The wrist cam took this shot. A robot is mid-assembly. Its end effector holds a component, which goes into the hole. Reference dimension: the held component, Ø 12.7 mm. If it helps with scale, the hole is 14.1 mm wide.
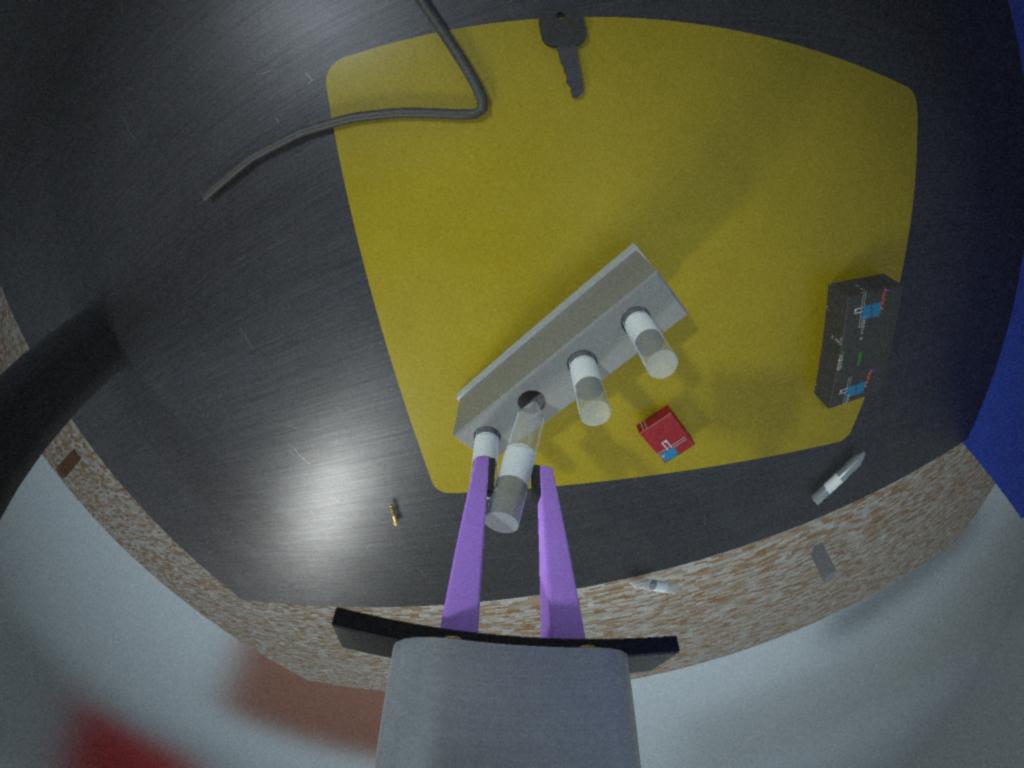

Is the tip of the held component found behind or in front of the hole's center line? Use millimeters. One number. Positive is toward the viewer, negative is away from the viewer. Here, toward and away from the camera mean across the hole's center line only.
+4.4
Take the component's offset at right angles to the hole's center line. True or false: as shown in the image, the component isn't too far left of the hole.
True
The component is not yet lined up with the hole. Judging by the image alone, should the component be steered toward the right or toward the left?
Toward the left
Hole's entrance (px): (531, 402)
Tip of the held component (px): (534, 403)
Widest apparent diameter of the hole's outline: 28 px
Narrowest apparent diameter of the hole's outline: 23 px
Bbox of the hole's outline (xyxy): [518, 390, 545, 413]
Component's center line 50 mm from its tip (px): (513, 480)
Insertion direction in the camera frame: [0.01, -0.55, 0.83]
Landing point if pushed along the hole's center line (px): (533, 395)
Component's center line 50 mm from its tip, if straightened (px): (538, 480)
